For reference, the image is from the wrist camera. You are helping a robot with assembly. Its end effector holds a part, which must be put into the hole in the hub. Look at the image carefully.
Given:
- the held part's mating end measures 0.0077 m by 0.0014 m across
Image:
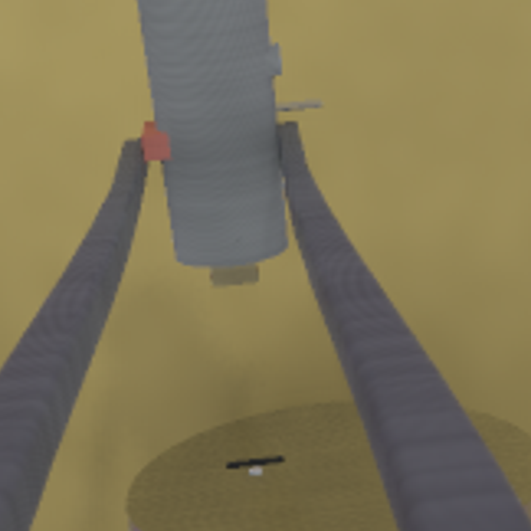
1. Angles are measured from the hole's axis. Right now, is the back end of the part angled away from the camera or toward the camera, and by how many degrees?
Toward the camera, 21 degrees

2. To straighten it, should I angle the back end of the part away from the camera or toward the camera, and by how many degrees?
Away from the camera, 21 degrees

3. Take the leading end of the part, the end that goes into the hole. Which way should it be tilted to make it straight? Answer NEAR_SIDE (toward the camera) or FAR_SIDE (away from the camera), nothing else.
NEAR_SIDE
